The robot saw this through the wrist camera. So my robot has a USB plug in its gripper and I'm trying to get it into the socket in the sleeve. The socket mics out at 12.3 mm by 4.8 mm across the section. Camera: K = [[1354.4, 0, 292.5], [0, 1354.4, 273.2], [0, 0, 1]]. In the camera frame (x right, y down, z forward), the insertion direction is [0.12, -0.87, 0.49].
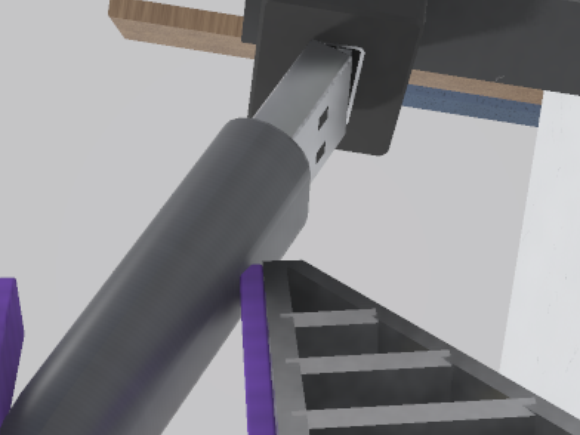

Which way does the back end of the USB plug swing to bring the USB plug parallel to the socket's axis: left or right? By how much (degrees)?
right, 23 degrees
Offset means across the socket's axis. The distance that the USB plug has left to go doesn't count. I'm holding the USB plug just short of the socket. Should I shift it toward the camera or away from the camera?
I should shift it away from the camera.
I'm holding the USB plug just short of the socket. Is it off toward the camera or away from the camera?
It's off toward the camera.
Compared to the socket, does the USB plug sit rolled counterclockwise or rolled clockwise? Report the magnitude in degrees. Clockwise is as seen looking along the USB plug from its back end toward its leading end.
counterclockwise, 5 degrees
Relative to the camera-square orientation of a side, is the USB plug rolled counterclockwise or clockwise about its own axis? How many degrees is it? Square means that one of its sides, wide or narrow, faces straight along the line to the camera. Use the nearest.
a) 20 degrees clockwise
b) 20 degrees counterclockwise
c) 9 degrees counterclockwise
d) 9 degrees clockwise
b
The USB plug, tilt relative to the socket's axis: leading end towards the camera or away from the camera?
away
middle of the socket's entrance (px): (328, 84)
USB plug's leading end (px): (329, 87)
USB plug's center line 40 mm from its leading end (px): (102, 402)
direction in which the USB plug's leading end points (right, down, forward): [0.49, -0.73, 0.48]
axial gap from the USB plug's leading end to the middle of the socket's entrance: 1.2 mm
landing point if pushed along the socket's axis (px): (330, 77)
